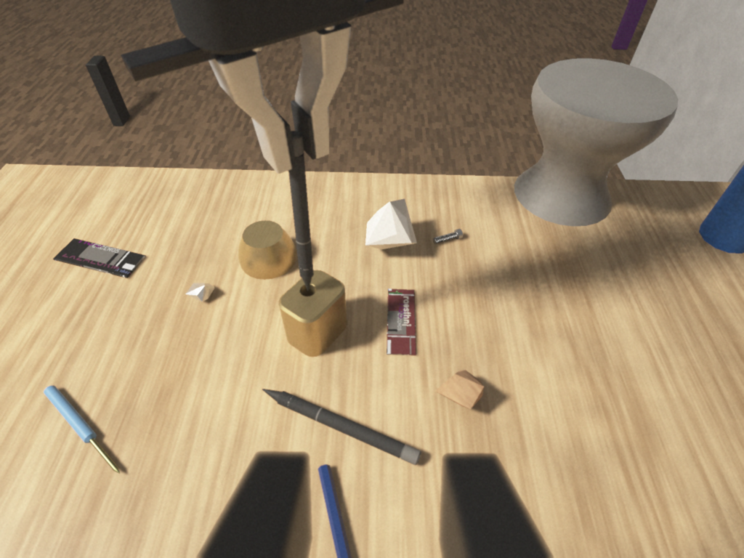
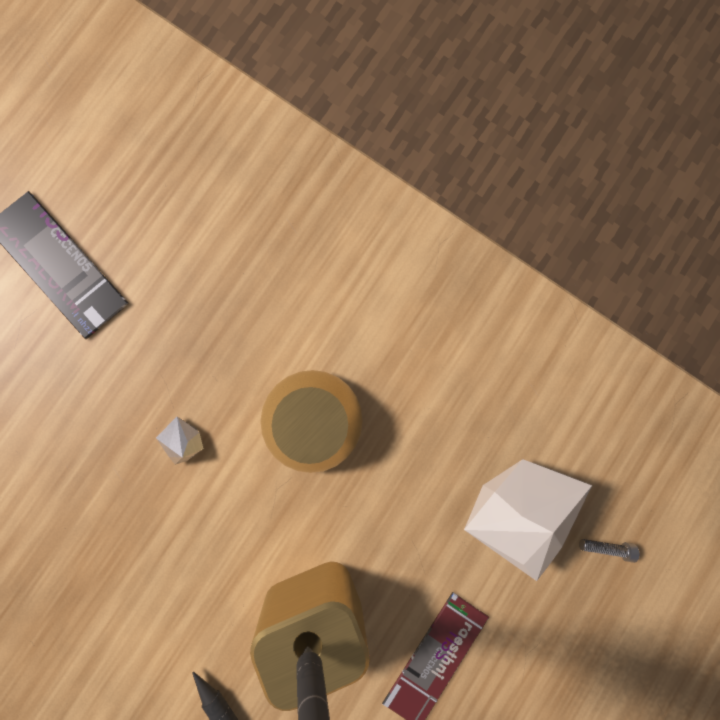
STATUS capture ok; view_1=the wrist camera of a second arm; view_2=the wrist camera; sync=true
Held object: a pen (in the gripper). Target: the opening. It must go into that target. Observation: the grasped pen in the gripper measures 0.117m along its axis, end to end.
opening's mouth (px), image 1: [307, 290]
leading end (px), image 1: [308, 290]
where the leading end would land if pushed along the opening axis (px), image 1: [308, 290]

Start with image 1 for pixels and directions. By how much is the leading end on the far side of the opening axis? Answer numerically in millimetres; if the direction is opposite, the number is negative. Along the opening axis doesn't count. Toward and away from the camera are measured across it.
0
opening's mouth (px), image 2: [307, 646]
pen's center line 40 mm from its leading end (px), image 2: [312, 703]

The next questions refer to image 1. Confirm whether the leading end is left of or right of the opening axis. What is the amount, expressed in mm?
0 mm
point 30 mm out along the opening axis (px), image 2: [304, 695]

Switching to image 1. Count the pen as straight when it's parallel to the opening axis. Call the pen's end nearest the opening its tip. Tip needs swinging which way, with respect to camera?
Away from the camera.
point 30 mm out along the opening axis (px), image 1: [303, 261]

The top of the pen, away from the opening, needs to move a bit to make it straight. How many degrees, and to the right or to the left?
2.2° to the left
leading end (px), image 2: [307, 647]
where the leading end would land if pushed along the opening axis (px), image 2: [307, 647]
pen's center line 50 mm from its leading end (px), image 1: [302, 233]
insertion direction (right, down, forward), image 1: [-0.01, 0.65, 0.76]

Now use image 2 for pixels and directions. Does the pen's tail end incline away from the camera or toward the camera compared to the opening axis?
toward

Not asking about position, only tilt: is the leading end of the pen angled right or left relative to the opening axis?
left
